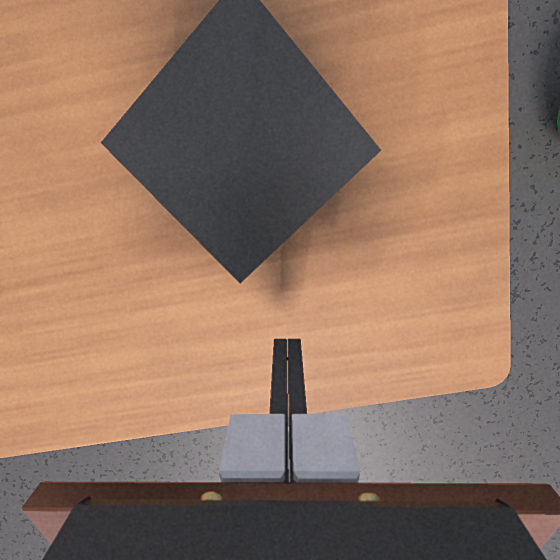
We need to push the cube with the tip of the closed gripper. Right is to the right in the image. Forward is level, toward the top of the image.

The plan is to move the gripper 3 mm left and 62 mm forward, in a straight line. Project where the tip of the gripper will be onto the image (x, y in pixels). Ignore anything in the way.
(279, 210)

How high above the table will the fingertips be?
28 mm

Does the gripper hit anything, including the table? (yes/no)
yes

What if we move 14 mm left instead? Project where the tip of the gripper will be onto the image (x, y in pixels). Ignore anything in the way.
(256, 353)

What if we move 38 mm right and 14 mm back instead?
(370, 383)

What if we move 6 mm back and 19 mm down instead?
(287, 348)
